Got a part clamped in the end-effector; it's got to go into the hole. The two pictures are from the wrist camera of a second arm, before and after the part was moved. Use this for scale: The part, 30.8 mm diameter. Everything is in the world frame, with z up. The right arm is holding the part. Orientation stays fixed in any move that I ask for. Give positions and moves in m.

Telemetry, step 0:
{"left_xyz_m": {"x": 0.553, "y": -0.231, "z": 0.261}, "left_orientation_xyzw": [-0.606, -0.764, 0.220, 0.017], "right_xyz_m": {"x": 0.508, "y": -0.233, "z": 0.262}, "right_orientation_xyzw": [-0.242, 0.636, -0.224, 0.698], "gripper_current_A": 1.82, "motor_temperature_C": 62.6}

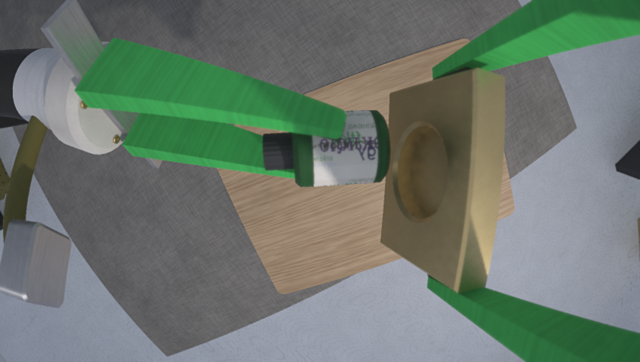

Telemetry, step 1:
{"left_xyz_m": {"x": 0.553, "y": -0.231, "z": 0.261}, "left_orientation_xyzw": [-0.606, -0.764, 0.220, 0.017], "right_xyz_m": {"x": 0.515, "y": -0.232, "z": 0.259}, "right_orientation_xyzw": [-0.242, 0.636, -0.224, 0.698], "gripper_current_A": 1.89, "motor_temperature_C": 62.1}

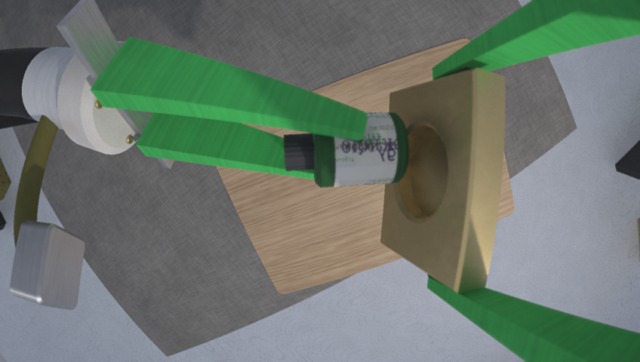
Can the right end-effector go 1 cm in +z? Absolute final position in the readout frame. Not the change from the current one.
{"x": 0.515, "y": -0.232, "z": 0.269}
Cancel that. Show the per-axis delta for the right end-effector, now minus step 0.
{"x": 0.007, "y": 0.001, "z": -0.003}
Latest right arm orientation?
[-0.242, 0.636, -0.224, 0.698]
